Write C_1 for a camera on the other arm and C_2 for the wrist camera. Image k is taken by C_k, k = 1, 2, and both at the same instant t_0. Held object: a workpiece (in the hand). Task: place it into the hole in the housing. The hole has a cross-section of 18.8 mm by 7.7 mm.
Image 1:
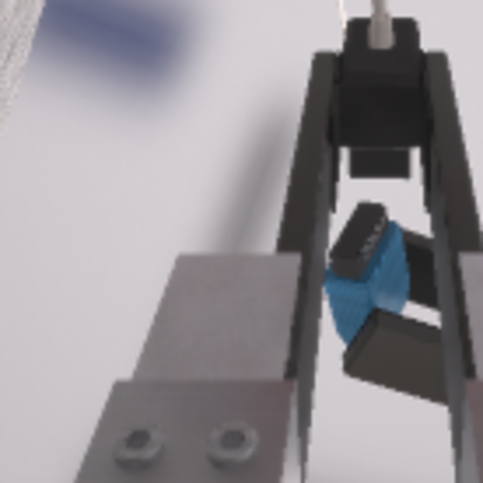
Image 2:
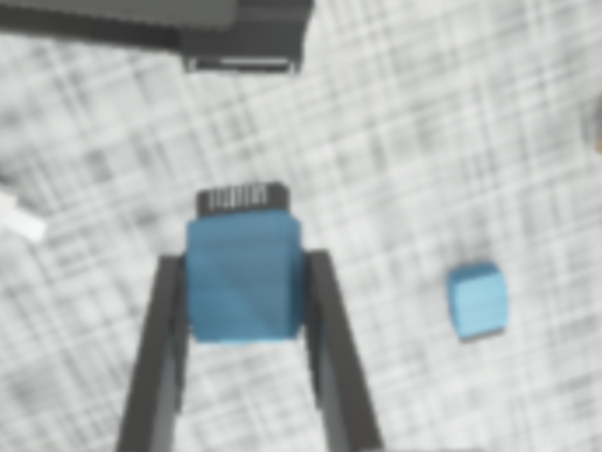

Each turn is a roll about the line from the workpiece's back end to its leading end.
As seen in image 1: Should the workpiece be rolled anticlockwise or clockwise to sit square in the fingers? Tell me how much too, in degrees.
21° anticlockwise
